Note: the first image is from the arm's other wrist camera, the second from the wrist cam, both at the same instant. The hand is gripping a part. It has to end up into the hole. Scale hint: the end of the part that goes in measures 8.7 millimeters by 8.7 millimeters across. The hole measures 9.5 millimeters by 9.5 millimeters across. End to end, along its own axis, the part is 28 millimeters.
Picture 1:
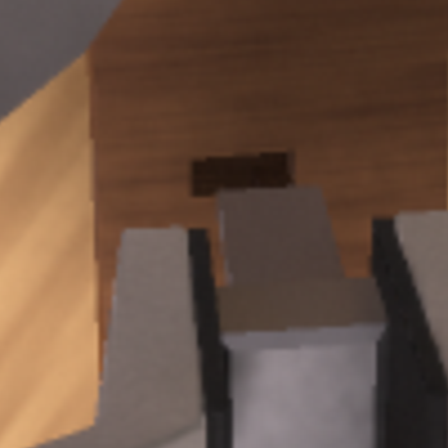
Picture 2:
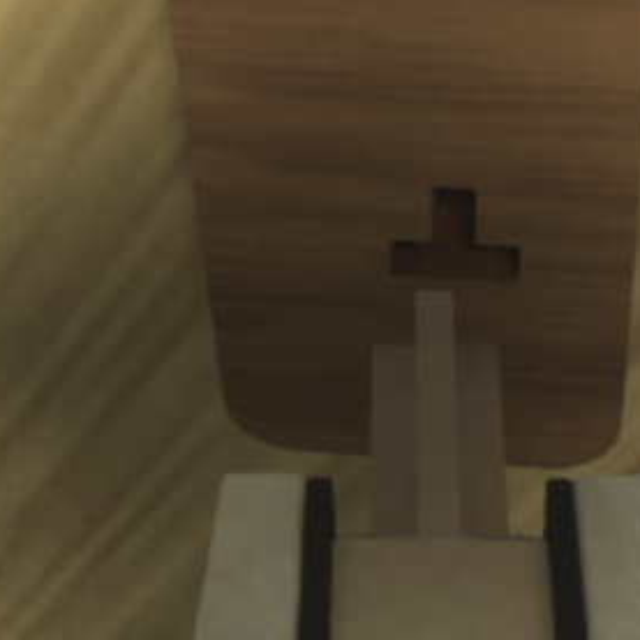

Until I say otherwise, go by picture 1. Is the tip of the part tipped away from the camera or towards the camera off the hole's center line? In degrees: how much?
2 degrees away

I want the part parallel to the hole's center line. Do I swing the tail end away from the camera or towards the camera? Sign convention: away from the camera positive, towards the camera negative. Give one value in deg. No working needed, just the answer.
2

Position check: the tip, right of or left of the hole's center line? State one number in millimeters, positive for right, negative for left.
1

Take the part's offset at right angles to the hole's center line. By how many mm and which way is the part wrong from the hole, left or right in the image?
1 mm right

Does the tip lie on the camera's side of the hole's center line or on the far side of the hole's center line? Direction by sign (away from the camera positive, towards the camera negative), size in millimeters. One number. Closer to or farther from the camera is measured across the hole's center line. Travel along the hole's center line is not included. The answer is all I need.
-1

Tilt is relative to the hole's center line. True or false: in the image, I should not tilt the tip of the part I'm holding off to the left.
False

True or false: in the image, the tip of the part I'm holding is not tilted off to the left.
True
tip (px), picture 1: (269, 232)
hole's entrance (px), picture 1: (244, 201)
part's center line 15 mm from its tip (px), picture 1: (286, 316)
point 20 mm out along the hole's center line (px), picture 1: (282, 307)
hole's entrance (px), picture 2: (453, 235)
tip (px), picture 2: (434, 333)
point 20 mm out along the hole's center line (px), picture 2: (437, 467)
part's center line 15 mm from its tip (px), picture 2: (439, 524)
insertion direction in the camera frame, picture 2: [0.14, -0.59, 0.79]
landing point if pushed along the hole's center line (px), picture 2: (441, 244)
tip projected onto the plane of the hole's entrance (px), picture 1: (253, 190)
